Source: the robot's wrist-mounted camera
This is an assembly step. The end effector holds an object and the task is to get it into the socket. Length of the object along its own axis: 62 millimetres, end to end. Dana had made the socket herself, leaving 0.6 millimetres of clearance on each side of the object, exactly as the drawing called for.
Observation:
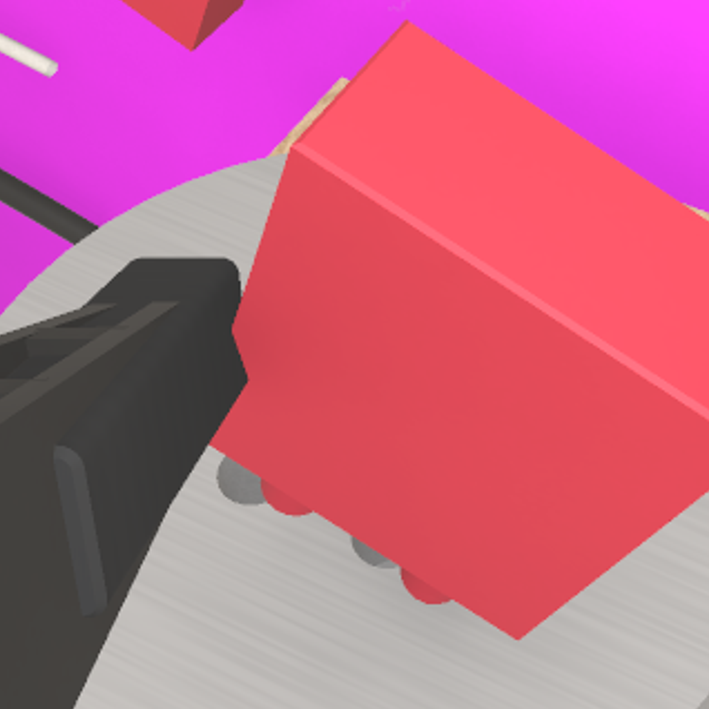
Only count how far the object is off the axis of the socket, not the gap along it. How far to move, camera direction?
7 mm away from the camera.

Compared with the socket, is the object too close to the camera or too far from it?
Too close

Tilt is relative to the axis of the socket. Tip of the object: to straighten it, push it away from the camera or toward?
Toward

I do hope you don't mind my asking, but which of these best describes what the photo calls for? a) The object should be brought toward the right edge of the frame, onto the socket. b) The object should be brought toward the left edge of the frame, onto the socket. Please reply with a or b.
b

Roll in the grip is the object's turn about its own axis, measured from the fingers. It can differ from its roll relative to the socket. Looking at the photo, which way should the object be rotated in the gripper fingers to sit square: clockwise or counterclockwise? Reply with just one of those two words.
counterclockwise

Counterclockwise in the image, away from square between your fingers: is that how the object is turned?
No

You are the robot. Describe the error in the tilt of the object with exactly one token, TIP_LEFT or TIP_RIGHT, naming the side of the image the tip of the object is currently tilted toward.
TIP_LEFT

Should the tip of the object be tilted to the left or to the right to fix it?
The tip should be tilted to the right.
